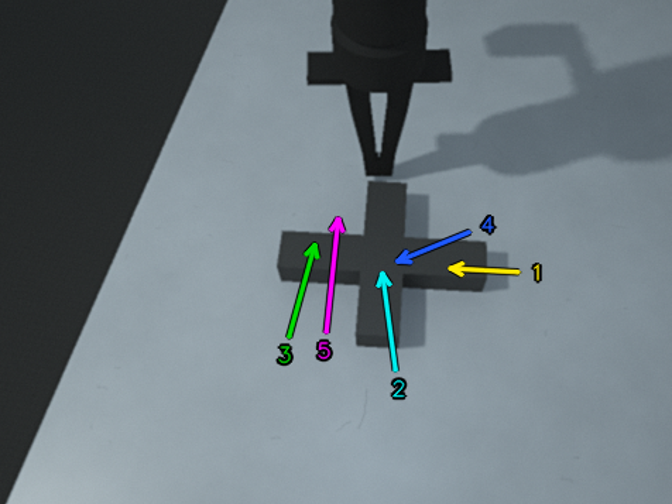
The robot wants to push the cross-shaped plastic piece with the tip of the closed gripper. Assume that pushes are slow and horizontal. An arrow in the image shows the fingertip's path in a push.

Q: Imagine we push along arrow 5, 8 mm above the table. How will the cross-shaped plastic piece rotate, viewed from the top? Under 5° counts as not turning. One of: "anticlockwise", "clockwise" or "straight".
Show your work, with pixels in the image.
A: The push goes from (326, 331) to (338, 219).
In the image, it goes mostly up.
The center of mass is at (382, 261).
The push's line passes left of the center of mass.
Pushing up, left of the center of mass, turns it clockwise.
Answer: clockwise
